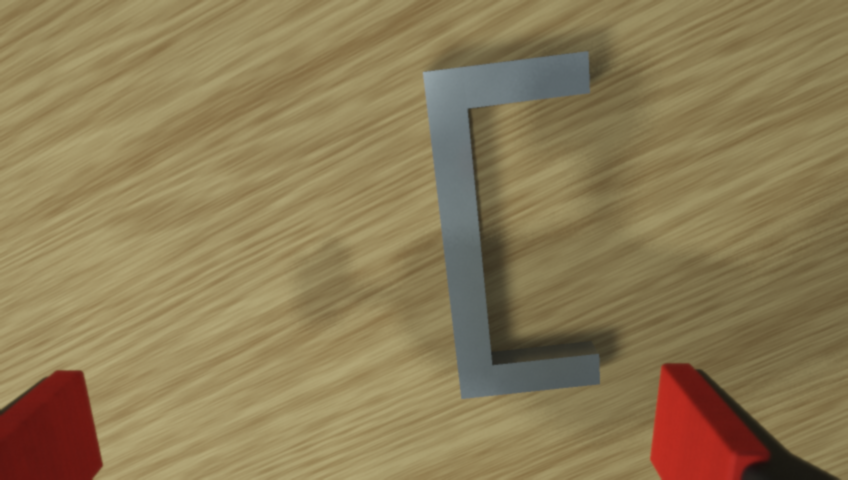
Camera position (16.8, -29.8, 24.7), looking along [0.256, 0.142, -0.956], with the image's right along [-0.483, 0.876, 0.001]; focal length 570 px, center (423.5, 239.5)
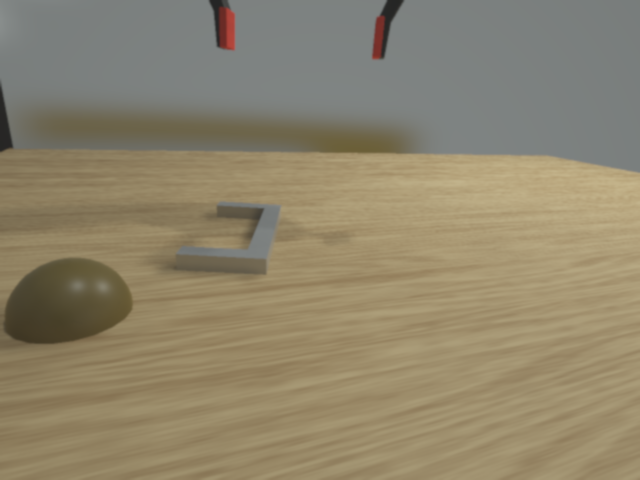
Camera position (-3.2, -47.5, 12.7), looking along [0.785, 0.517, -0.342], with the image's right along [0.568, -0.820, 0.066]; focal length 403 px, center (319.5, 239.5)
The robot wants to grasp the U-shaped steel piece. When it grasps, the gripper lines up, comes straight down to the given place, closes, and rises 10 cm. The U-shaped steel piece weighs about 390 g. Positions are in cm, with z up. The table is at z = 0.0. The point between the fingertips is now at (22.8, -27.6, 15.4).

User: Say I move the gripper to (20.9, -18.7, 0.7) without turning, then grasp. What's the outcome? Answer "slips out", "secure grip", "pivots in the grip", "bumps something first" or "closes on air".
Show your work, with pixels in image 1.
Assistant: Open fingertips: (480, 274) and (714, 271)
Their height above the table: 0.7 cm
Way in: a finger hits the U-shaped steel piece at (469, 299).
Answer: bumps something first
